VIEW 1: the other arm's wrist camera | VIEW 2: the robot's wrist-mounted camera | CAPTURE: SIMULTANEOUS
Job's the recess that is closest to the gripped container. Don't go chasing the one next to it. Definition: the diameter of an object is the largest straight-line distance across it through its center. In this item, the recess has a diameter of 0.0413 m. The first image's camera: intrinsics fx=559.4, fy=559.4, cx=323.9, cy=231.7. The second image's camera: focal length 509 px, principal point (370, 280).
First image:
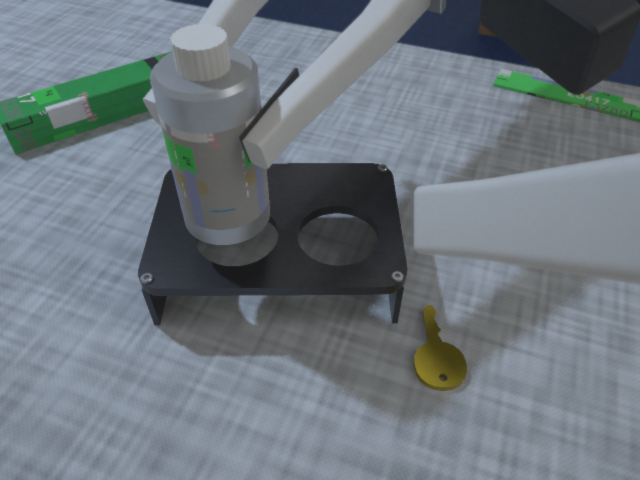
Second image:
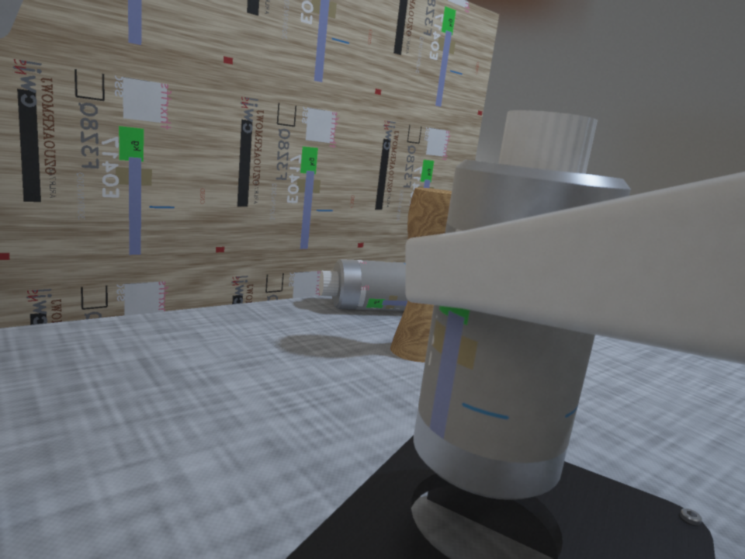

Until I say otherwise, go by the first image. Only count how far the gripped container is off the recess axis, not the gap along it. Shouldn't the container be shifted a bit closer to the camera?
No
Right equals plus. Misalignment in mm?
-3.0 mm
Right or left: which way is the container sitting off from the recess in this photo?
left
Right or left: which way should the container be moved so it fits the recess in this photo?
right
